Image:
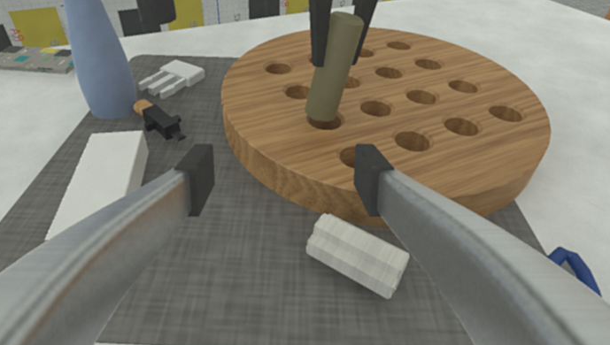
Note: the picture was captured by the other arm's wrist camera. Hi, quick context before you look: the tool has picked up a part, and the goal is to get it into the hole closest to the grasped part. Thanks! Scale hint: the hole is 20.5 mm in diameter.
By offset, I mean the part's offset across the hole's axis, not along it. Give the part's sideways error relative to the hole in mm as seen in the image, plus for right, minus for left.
-4.0 mm

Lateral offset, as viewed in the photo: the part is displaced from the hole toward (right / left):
Left

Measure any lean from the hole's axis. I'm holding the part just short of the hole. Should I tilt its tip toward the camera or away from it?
Away from the camera.

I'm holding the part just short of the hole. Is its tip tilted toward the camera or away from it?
Toward the camera.

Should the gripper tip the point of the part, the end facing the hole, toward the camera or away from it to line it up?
Away from it

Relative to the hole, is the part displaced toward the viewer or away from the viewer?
Toward the viewer

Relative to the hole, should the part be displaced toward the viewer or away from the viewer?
Away from the viewer

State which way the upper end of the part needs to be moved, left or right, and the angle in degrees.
Left, 9.5 degrees
